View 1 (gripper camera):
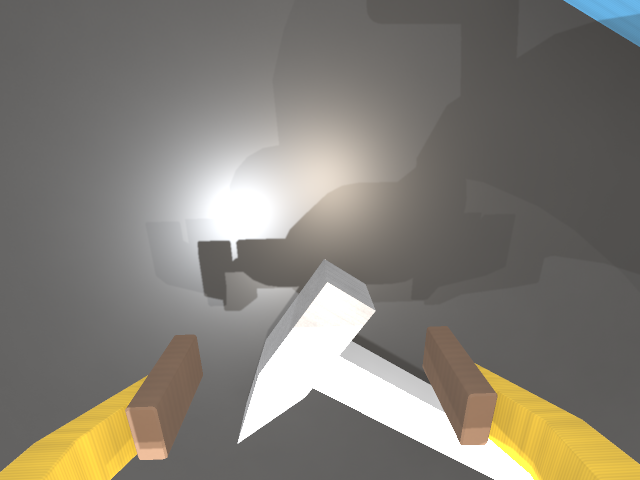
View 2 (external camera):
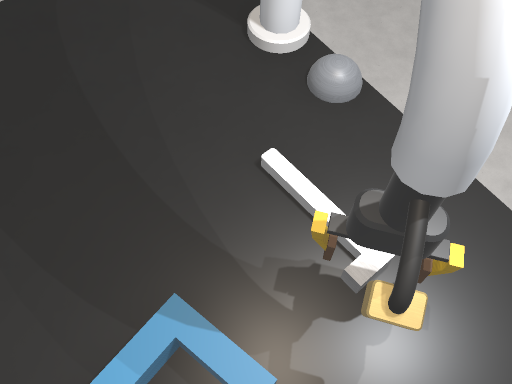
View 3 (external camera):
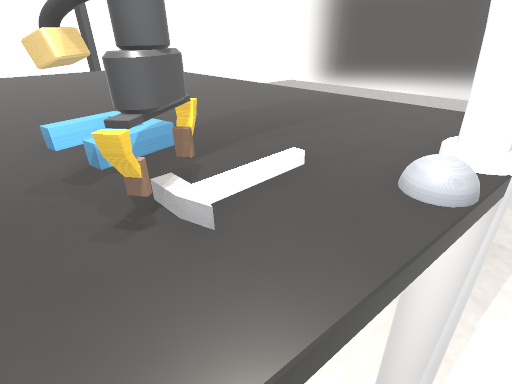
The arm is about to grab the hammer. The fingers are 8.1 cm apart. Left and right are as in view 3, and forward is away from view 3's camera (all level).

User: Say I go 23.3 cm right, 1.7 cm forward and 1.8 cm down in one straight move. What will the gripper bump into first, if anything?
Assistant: Nothing
